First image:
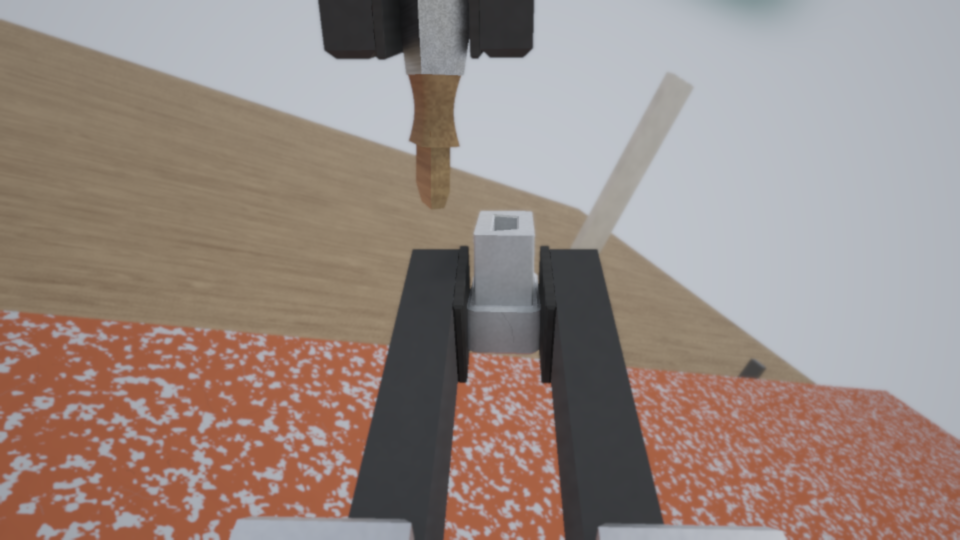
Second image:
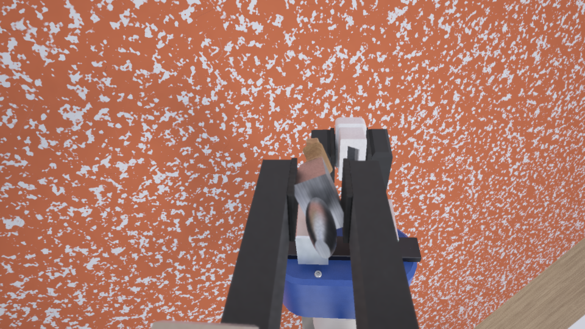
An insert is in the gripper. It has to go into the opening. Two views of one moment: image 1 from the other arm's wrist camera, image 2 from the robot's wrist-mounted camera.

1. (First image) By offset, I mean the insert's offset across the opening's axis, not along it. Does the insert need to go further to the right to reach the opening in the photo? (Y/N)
Y
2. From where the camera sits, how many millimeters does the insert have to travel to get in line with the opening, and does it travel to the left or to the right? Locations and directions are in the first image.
15.1 mm, to the right
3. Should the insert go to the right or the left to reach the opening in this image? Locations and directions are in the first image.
The right
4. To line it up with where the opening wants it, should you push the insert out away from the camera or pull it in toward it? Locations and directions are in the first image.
Pull in
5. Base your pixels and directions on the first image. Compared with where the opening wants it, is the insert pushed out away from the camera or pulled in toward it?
Pushed out
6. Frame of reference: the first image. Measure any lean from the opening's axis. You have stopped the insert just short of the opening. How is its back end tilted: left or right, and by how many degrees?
Right, 2°
